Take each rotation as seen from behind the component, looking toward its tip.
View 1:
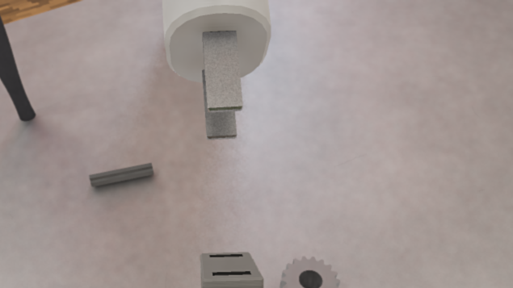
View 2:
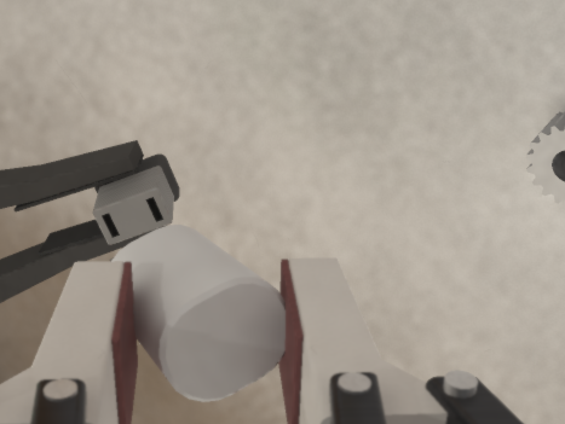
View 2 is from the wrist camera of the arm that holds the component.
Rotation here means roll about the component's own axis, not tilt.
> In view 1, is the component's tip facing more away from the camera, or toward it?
Toward

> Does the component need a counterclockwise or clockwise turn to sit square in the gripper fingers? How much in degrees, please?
22° clockwise

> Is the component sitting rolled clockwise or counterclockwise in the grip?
Counterclockwise
